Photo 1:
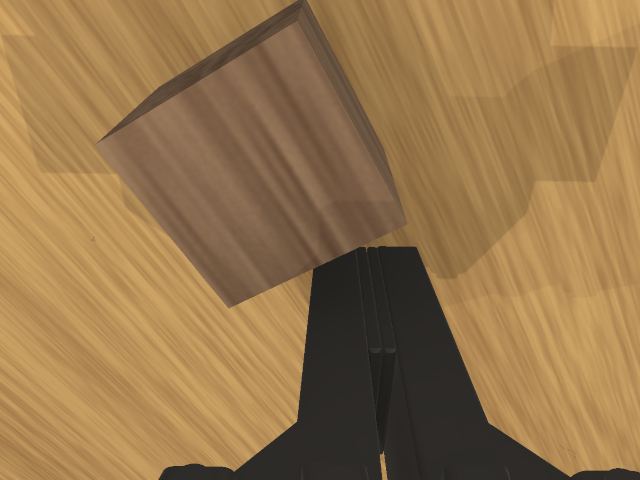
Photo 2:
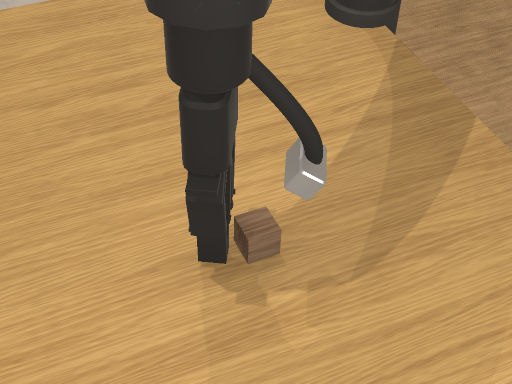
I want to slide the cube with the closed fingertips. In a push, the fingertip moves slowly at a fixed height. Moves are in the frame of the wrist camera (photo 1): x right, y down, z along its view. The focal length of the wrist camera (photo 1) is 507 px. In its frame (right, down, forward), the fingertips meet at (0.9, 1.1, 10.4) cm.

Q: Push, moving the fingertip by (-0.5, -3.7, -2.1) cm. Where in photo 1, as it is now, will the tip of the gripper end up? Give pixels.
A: (345, 83)

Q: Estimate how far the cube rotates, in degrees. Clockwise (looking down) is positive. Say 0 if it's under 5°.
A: -51

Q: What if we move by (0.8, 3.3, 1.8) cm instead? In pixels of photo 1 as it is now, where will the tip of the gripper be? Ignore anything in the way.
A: (390, 426)

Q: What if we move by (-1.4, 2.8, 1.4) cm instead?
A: (296, 409)
